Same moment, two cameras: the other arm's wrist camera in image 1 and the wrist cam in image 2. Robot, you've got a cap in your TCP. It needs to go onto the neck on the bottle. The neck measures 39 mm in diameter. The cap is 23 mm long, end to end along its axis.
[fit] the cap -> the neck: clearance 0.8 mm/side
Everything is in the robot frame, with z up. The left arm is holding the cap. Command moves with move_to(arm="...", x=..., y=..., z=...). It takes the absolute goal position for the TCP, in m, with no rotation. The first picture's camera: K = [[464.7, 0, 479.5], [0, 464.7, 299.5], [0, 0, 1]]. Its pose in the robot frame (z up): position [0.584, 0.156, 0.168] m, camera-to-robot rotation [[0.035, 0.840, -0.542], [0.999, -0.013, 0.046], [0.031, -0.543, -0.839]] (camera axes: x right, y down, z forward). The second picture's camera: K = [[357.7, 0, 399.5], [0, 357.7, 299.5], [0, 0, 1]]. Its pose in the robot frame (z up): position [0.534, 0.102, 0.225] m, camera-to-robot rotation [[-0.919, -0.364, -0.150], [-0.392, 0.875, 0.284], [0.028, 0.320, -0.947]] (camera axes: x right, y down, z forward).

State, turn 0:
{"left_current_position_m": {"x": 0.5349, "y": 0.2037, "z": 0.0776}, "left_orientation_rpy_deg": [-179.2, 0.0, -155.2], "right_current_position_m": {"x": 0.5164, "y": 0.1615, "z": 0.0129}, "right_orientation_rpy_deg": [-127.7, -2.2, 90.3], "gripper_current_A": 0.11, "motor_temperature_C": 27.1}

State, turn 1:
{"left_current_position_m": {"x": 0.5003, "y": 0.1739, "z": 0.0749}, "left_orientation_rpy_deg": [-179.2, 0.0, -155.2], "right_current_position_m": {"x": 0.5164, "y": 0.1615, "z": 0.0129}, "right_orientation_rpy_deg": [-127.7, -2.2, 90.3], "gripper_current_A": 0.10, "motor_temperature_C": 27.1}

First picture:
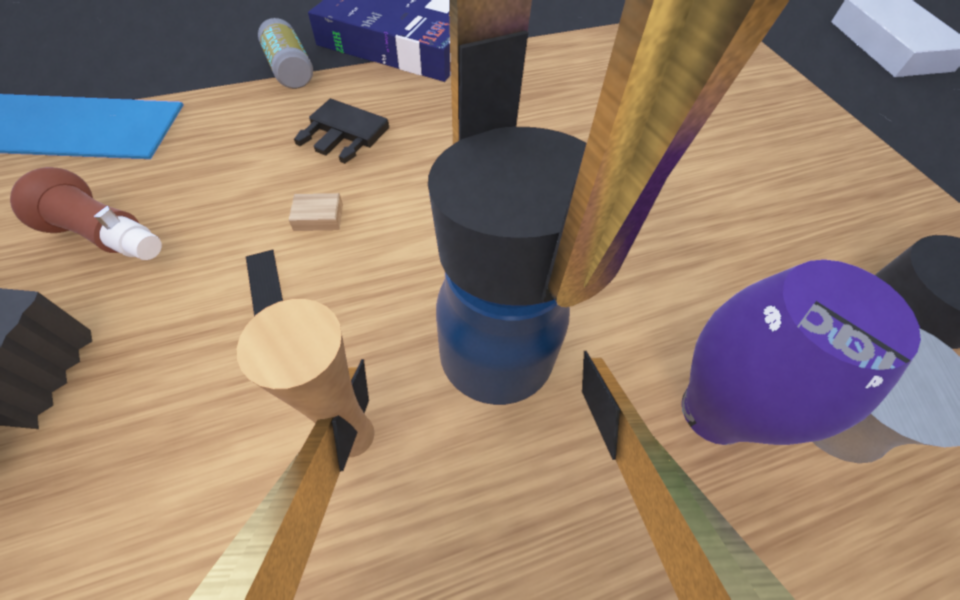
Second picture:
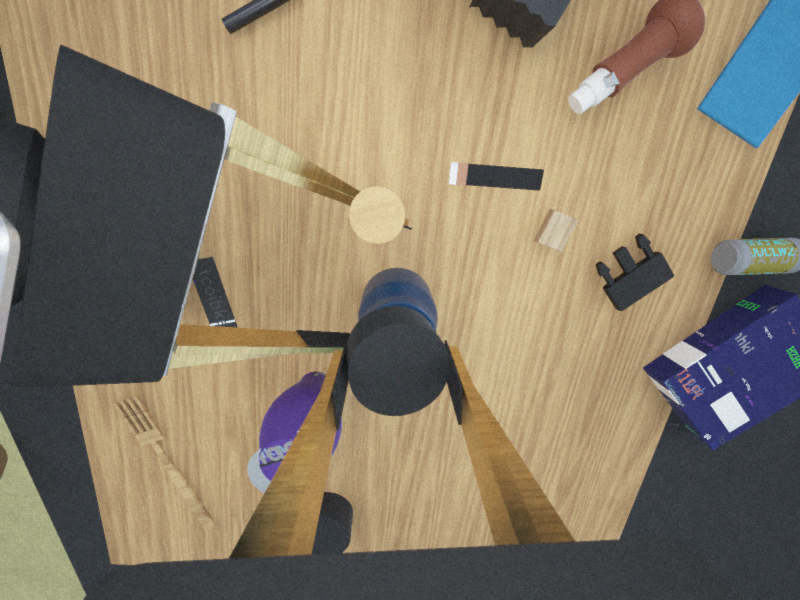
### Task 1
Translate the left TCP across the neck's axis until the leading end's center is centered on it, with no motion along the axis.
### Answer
move_to(arm="left", x=0.4969, y=0.1729, z=0.0749)
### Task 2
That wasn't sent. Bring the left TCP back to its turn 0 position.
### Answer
move_to(arm="left", x=0.5349, y=0.2037, z=0.0776)
